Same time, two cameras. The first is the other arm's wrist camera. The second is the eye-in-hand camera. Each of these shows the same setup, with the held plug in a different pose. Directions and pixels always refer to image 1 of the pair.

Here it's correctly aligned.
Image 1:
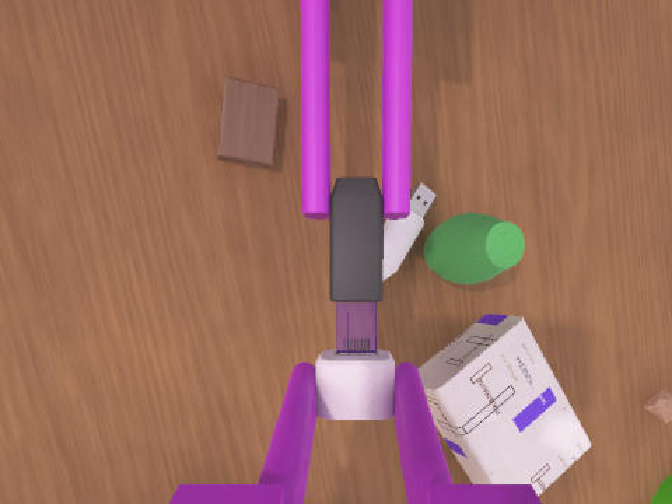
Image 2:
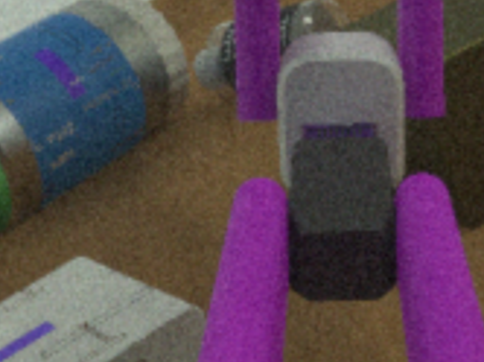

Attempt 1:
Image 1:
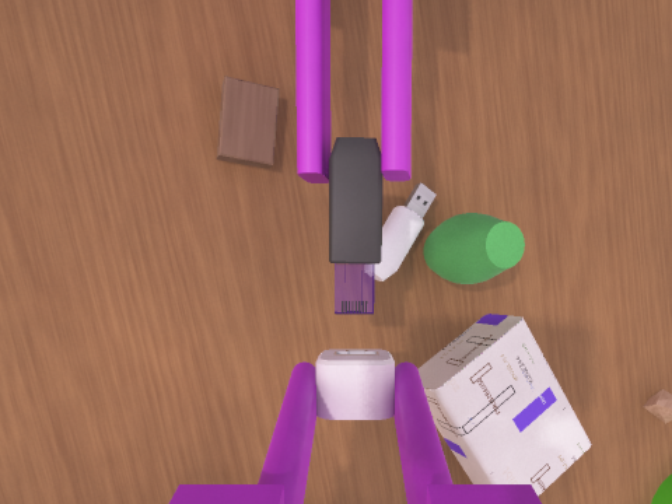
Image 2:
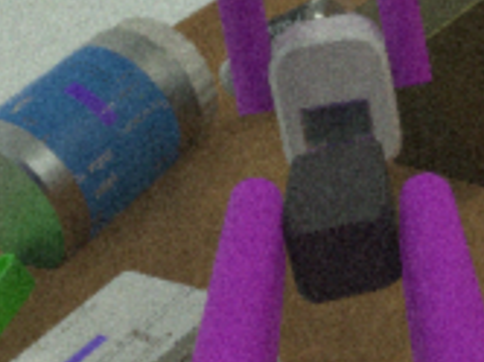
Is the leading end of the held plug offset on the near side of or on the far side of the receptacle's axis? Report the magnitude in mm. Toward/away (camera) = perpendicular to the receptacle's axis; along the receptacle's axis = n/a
3.1 mm to the far side
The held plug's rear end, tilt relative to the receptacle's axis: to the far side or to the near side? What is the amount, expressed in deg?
4° to the near side
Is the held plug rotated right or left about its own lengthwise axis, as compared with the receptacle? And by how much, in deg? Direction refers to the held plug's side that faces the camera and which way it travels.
3° right
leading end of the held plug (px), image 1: (353, 313)

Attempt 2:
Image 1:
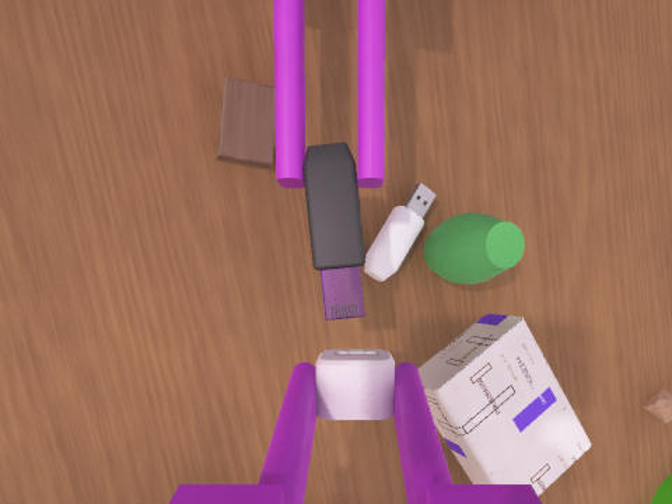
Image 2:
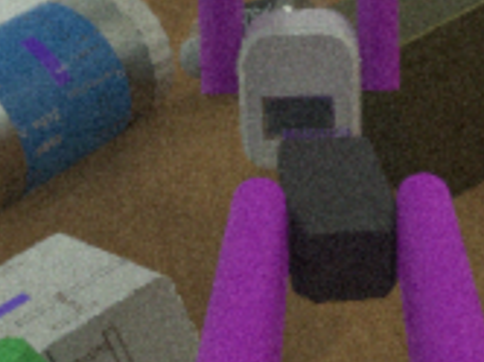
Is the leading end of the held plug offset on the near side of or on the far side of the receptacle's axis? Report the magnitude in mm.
2.2 mm to the far side
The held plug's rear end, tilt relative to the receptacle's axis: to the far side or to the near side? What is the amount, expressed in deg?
0°
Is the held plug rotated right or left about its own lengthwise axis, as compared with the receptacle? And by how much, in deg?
0°
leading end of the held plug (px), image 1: (345, 317)

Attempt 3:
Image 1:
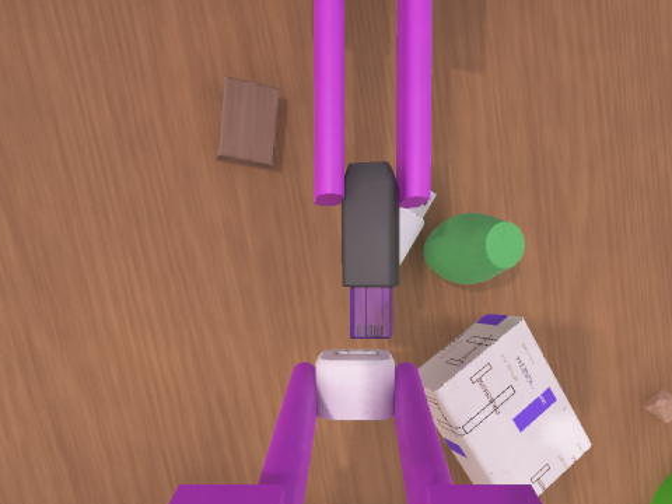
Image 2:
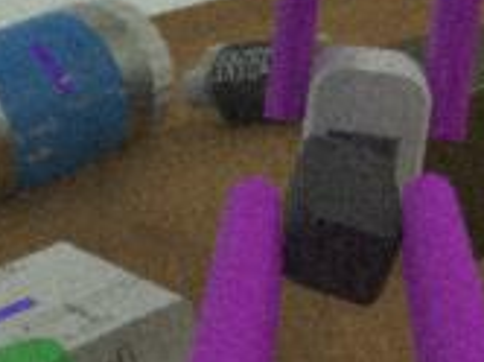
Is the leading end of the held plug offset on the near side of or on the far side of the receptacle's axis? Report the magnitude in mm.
0.1 mm to the near side
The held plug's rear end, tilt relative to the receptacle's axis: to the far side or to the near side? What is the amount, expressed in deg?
0°
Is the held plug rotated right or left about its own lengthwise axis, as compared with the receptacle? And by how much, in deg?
12° left
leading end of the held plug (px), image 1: (371, 337)
